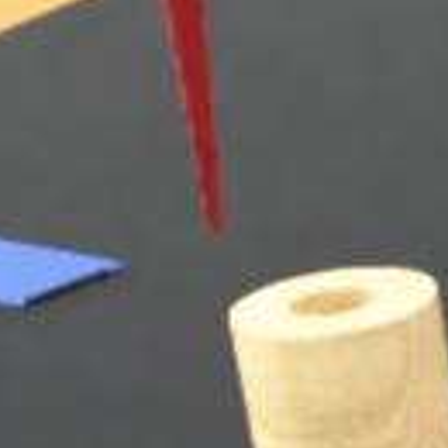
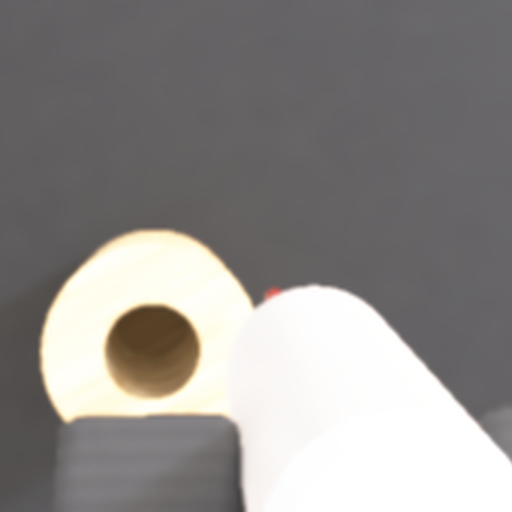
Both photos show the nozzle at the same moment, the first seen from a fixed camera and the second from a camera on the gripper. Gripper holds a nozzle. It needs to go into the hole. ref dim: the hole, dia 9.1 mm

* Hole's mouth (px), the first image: x=333, y=301
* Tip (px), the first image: x=216, y=231
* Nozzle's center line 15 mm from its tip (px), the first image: x=195, y=83
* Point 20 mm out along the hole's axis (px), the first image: x=297, y=105
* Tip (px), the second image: x=274, y=296
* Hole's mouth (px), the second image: x=152, y=351
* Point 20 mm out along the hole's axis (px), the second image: x=151, y=370
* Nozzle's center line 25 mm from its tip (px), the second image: x=289, y=327
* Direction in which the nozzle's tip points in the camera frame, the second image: [-0.14, 0.01, 0.99]
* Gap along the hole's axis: 6.8 mm
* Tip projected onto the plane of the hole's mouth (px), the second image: x=270, y=292
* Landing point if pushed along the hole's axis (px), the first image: x=229, y=296

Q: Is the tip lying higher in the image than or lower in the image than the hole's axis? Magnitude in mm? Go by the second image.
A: 5.4 mm higher

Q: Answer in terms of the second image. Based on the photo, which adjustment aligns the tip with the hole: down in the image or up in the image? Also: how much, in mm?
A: 5.4 mm down

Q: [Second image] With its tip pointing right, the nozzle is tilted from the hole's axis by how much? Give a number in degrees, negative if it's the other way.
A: 0

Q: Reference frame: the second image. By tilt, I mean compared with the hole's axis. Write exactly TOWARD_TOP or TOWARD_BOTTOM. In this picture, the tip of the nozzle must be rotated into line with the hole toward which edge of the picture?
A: TOWARD_BOTTOM
